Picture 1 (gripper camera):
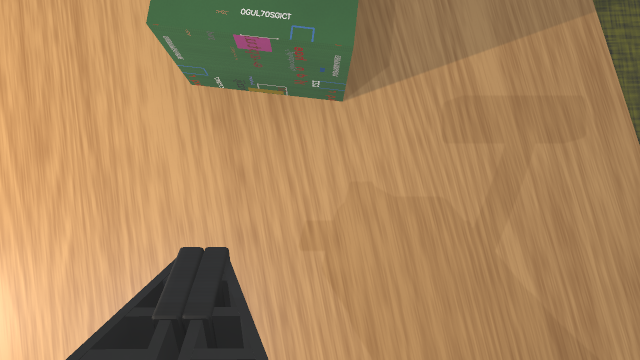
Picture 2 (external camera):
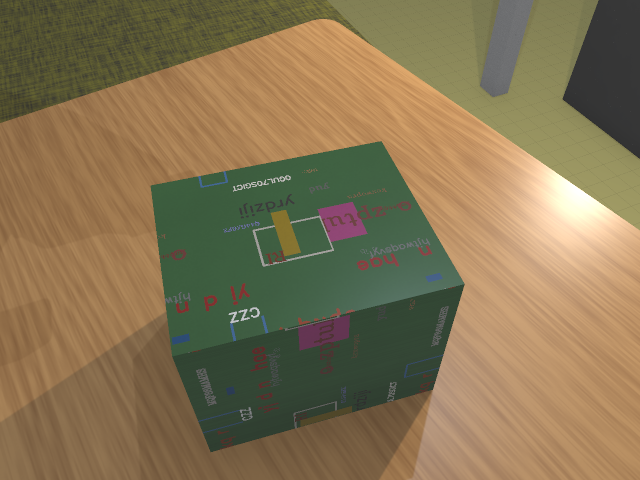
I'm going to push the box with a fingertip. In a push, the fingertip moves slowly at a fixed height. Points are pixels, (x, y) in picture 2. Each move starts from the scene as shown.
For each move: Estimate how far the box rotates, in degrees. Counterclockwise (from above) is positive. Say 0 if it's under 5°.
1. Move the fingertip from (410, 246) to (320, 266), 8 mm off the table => 26
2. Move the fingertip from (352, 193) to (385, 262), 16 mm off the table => -17
